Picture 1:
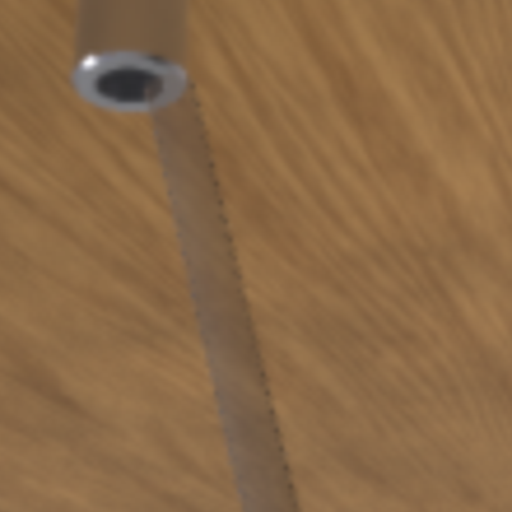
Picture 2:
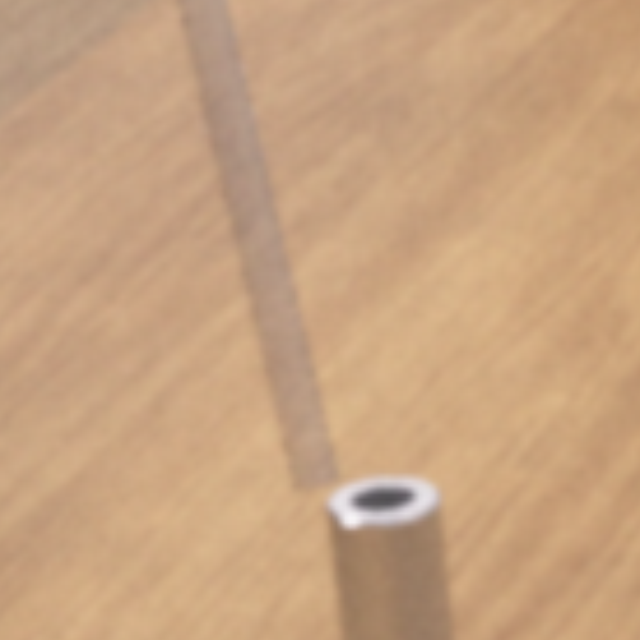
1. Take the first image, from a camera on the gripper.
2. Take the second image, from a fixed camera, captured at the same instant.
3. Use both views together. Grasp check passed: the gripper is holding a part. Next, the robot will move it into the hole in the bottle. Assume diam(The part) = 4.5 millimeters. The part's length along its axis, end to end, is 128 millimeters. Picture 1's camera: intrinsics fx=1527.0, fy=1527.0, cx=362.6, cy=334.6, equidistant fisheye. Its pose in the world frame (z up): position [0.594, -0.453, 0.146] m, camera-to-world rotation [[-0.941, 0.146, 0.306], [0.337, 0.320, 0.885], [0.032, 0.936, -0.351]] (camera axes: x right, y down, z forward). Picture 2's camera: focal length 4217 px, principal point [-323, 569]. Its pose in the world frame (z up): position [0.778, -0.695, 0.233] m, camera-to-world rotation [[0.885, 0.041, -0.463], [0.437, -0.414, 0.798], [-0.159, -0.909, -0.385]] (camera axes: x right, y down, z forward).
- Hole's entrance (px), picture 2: [383, 498]
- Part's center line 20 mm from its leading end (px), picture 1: [218, 293]
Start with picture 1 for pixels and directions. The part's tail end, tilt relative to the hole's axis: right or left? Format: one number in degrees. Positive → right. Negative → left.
13
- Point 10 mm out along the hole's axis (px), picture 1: [125, 183]
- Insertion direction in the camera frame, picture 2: [0.16, 0.91, 0.38]
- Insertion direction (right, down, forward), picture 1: [-0.03, -0.94, 0.35]
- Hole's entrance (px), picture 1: [129, 85]
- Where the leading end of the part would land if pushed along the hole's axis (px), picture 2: [319, 508]
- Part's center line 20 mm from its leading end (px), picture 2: [268, 279]
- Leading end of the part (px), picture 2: [316, 483]
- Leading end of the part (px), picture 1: [168, 84]
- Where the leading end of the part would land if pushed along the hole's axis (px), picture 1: [169, 59]
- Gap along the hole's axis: 2.6 mm
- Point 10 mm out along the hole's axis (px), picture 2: [372, 401]
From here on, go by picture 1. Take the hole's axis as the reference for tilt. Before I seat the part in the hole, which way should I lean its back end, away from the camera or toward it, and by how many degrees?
Toward the camera, by 3 degrees.
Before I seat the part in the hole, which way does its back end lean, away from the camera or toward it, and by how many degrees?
Away from the camera, by 3 degrees.
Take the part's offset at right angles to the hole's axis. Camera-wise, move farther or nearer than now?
Farther
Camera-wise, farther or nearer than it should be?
Nearer
